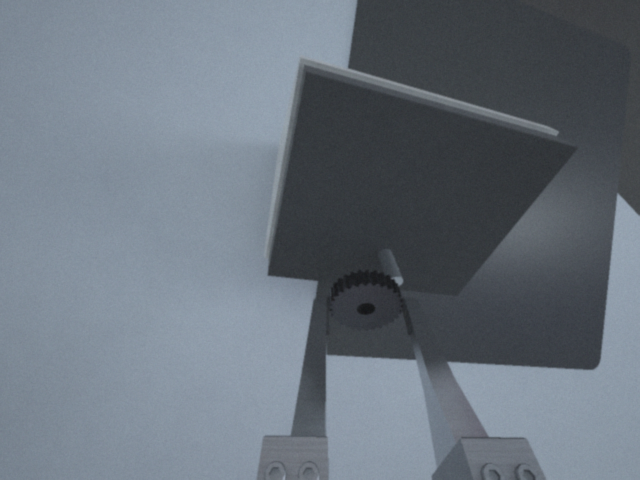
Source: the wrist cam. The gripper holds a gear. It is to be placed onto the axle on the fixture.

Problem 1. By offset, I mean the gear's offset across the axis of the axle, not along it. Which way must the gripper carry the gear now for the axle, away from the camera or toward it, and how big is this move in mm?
Away from the camera, 6 mm.
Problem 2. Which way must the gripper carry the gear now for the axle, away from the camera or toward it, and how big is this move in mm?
Away from the camera, 6 mm.
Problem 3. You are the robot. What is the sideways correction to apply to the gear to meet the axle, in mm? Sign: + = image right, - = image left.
+16 mm
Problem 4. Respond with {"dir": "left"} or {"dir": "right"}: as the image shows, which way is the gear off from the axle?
{"dir": "left"}
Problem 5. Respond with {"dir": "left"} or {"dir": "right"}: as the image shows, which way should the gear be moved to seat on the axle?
{"dir": "right"}
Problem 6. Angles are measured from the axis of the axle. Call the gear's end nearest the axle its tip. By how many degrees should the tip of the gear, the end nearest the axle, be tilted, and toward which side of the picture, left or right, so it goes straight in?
5.2° to the left
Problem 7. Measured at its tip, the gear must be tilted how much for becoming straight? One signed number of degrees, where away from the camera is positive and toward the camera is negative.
-3.4°
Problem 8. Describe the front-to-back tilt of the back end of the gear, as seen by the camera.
Leaning toward the camera
